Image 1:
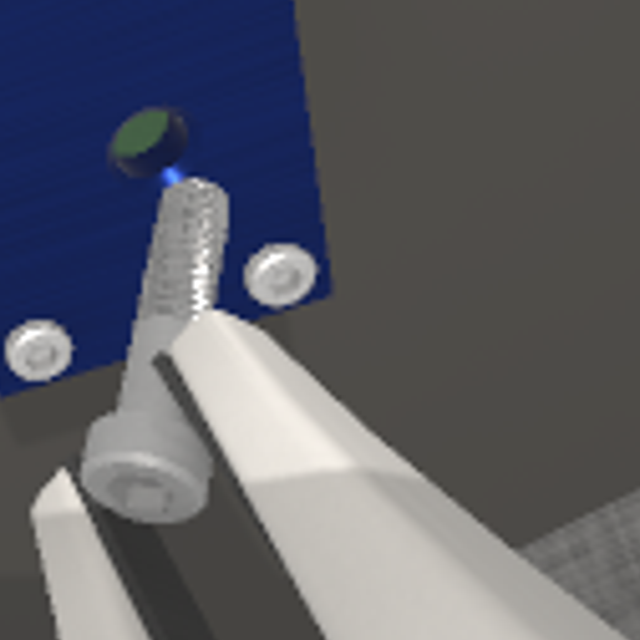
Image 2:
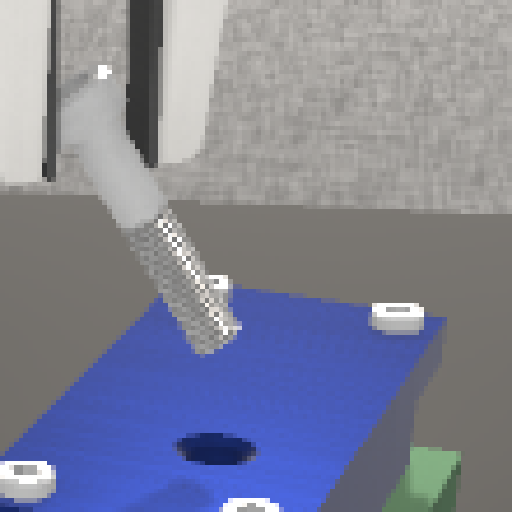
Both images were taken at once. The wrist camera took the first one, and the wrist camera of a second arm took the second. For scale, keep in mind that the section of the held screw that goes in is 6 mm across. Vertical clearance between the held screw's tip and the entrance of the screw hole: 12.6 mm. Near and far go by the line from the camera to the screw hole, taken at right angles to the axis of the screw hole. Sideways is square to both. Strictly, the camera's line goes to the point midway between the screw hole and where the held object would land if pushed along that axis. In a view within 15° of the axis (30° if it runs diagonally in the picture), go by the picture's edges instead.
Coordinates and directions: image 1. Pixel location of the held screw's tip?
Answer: [195, 200]

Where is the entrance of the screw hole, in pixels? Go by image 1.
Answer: [155, 149]

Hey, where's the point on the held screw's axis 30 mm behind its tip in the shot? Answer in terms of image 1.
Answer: [146, 463]

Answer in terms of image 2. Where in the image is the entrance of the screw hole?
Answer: [216, 449]

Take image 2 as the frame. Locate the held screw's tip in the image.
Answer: [217, 340]

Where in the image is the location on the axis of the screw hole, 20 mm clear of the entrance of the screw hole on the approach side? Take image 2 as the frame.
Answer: [229, 280]

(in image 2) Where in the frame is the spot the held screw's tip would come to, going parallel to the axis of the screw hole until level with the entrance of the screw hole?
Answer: [209, 444]

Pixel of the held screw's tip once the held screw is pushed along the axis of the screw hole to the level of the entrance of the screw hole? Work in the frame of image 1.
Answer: [143, 143]

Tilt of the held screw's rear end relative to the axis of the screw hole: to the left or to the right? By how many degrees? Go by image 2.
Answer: left, 33°
